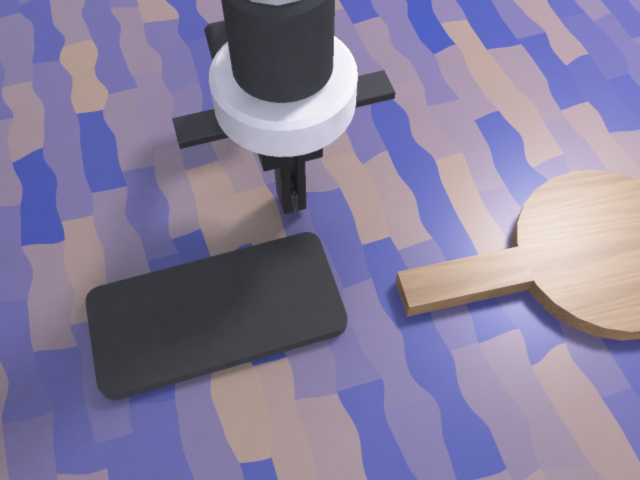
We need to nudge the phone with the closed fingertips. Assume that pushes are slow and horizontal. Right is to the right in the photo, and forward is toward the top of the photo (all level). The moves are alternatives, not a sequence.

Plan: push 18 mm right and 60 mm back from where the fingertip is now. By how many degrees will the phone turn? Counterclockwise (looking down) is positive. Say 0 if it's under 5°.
-21

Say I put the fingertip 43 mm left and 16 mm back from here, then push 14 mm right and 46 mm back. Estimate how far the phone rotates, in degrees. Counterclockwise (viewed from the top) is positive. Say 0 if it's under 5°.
-14

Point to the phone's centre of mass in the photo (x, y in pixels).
[216, 311]

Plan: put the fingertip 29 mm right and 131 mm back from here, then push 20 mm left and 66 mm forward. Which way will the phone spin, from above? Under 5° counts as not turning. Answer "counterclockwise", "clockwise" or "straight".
counterclockwise

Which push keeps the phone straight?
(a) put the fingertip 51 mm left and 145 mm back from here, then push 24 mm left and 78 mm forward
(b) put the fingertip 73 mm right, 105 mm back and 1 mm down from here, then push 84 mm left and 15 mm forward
(b)

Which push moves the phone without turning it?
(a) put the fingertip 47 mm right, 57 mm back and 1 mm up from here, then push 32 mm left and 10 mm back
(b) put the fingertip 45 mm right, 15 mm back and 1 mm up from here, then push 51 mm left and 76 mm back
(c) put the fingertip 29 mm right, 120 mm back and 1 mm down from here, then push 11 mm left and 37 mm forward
(a)

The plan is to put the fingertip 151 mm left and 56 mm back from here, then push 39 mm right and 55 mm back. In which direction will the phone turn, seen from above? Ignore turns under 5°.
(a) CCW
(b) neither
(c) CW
a

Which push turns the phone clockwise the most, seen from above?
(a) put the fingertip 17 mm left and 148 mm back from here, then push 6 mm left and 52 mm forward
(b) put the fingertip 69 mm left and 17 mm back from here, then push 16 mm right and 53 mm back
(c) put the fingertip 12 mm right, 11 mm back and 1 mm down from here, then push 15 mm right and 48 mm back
(c)

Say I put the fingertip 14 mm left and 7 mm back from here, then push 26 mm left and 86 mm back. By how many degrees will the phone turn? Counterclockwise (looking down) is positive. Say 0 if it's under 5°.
-17

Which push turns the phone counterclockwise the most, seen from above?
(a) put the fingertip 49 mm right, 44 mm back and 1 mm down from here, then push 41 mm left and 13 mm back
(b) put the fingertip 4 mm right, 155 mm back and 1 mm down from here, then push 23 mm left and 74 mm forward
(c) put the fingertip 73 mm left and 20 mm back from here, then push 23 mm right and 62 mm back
(b)

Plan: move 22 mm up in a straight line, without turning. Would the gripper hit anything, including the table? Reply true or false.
false

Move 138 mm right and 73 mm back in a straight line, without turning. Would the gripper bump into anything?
Yes
